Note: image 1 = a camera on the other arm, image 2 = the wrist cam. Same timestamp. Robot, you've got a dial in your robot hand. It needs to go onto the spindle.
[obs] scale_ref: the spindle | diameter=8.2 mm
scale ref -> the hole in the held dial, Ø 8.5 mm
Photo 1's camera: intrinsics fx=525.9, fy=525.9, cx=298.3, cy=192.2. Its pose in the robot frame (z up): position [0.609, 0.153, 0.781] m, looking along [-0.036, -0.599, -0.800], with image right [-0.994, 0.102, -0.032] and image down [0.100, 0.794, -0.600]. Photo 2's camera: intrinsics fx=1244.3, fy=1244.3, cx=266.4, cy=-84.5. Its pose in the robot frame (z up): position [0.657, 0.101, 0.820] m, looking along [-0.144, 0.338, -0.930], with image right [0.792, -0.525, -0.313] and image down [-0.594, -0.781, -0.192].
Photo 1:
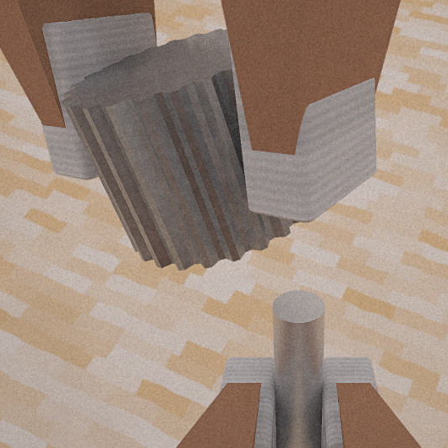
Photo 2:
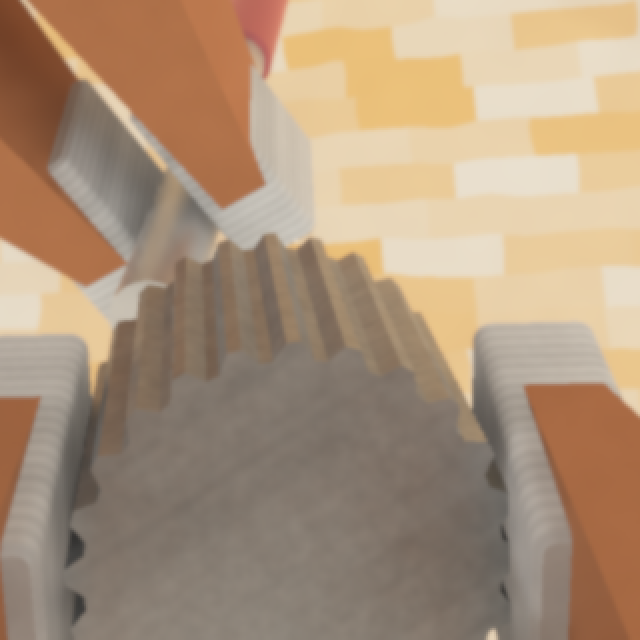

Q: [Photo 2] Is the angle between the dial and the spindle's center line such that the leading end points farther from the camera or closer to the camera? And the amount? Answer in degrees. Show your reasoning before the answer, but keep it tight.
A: Leading end at (271, 408)
20 mm back along its center line: (290, 536)
If it were straight, that would be at (244, 587)
The difference has a component of 54.3 px closer to the camera
At about 12.21 px/mm, that's 54.3 / 12.21 = 4.4 mm
Its tail end leans asin(4.4 / 20) = 13° that way, so its leading end points farther from the camera
Answer: 13° farther

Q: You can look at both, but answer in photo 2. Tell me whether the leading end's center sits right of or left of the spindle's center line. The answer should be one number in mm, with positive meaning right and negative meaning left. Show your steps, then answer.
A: Leading end at (271, 408), spindle at (150, 319)
Gap along the axis ≈ 14.0 mm
Pushed straight on, it lands at (284, 318)
Its miss has a component of 129.6 px right
Scale that way ≈ 10.4 px/mm
Offset = 129.6 / 10.4 = 12.5 mm
Answer: 12.5

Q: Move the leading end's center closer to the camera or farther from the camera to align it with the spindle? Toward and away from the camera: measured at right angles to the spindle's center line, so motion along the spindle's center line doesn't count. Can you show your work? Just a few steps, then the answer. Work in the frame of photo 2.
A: Photo 2: leading end at (271, 408), spindle at (150, 319)
Photo 1: leading end at (226, 207), spindle at (298, 305)
Let g be the gap along the axis, d the offset away from photo 2's camera, and s the offset to the right in photo 2
s ≈ 12.5 mm
In photo 2 it looks 3.6 mm out along the axis: 0.55 g + 0.83 d - 0.07 s = 3.6
In photo 1 it looks 15.0 mm out along the axis: 0.79 g + 0.42 d + 0.44 s = 15.0
Solving: g = 14.1 mm, d = -4.0 mm
Answer: farther

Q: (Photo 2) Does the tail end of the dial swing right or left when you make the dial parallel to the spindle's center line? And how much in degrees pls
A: 6° left

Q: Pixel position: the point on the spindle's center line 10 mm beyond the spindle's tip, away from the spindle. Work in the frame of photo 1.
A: (298, 251)

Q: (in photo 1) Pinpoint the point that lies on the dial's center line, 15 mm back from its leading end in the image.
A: (194, 120)

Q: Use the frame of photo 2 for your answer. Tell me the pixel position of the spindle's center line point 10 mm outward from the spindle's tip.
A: (129, 381)

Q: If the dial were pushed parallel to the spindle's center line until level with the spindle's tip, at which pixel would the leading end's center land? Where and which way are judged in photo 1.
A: (231, 282)

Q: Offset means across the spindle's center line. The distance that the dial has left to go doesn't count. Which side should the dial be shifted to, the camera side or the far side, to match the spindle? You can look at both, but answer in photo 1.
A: The camera side, 7.3 mm.

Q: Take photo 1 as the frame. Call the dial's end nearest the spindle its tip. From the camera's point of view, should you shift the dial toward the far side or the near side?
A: The near side
